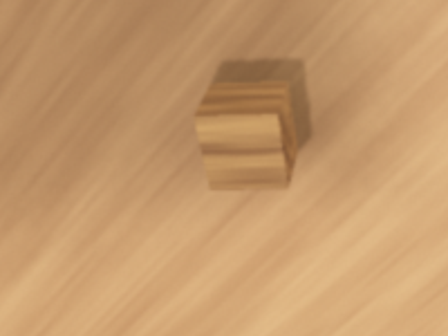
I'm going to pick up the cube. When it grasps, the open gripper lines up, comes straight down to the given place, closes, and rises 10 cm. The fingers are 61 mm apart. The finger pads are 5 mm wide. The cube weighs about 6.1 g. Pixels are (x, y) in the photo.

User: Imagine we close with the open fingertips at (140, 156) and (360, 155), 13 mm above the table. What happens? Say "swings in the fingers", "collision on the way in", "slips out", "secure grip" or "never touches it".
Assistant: secure grip
